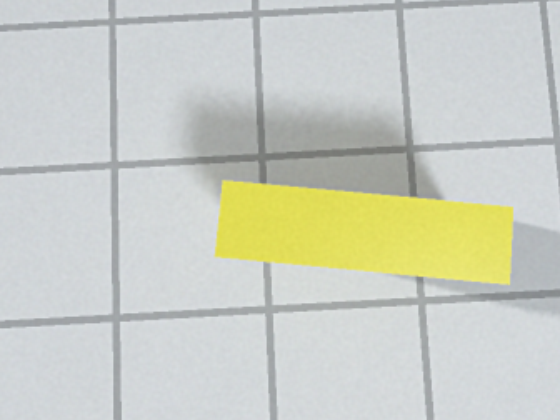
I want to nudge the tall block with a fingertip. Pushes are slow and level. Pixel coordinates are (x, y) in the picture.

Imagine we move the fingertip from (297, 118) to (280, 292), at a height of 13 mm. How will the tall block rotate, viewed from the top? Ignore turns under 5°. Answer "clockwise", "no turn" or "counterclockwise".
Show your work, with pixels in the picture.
In the picture, it goes mostly down.
The center of mass is at (355, 225). Projected to the push's height, it's at (350, 222).
The push's line passes left of the center of mass.
Pushing down, left of the center of mass, turns it counterclockwise.
Answer: counterclockwise
